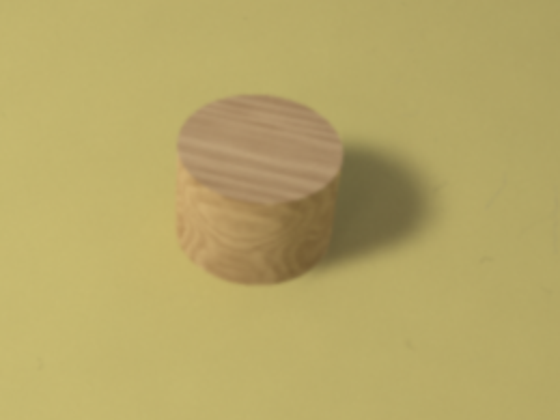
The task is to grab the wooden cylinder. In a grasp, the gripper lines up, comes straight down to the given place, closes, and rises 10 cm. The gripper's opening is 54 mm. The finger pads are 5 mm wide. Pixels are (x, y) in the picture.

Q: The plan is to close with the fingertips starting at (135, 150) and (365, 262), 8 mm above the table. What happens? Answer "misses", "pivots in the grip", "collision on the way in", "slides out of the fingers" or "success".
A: success
